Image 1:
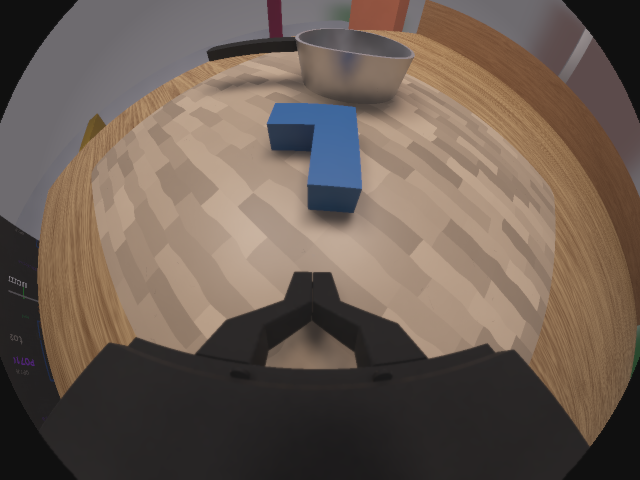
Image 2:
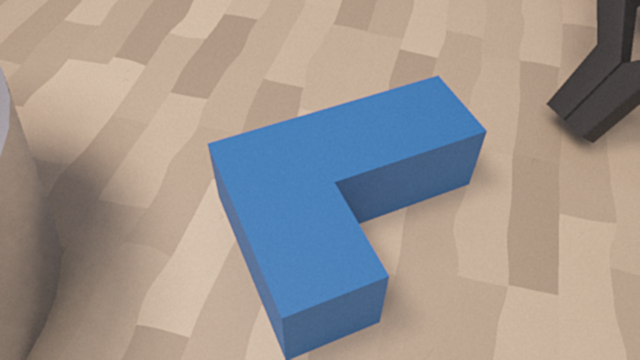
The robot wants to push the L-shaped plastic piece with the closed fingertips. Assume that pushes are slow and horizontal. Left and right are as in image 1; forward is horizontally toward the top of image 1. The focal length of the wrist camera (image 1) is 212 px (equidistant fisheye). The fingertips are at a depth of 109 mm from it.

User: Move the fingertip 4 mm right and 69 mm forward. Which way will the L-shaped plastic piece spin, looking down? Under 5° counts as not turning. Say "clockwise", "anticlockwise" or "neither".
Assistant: neither

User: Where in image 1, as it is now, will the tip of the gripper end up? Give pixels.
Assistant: (320, 176)

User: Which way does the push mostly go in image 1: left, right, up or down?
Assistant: up
